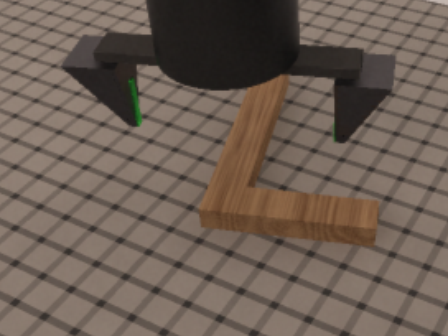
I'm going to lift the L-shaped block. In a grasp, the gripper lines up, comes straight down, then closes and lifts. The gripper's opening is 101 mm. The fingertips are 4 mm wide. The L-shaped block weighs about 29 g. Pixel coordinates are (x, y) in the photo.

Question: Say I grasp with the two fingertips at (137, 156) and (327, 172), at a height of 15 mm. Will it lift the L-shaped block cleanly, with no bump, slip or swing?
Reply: No.
